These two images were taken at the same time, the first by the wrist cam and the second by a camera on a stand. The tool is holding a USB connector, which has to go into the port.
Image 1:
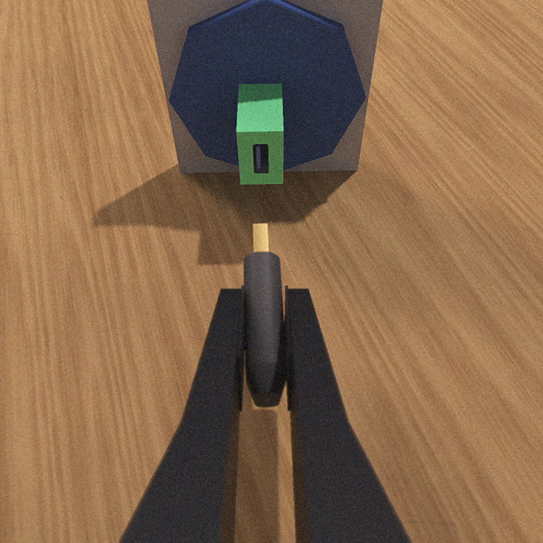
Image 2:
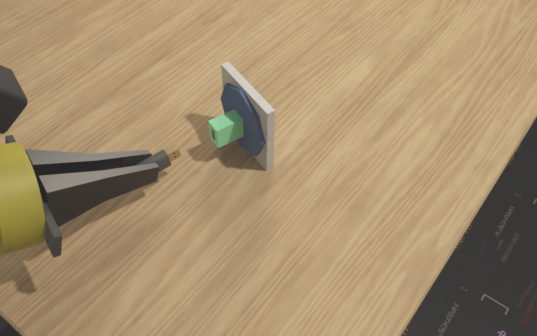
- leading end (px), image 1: (260, 235)
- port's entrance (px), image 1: (260, 159)
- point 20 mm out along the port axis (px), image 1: (260, 199)
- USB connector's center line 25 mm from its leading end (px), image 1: (263, 307)
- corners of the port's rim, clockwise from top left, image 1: (252, 144), (268, 144), (268, 173), (253, 173)
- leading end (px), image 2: (178, 150)
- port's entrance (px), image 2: (213, 134)
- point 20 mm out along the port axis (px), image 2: (194, 143)
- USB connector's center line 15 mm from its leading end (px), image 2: (164, 158)
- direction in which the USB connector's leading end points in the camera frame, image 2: [0.81, -0.51, 0.30]
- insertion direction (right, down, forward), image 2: [0.83, -0.43, 0.36]
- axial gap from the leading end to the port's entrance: 36 mm
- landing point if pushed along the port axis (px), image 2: (213, 134)
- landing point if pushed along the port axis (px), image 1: (260, 158)
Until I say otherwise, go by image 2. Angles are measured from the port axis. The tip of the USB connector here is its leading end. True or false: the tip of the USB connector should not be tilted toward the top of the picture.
True
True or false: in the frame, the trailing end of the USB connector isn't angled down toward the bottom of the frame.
False
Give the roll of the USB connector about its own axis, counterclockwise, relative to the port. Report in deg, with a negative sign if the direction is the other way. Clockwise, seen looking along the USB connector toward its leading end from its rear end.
-1
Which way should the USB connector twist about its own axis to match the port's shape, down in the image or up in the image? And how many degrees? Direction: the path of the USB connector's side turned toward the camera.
1° up
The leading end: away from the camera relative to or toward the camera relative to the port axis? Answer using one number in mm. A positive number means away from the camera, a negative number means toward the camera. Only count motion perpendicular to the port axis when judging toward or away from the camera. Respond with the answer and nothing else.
0
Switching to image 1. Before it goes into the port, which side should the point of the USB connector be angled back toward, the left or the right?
It should be angled back toward the right.
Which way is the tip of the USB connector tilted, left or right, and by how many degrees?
Left, 2 degrees
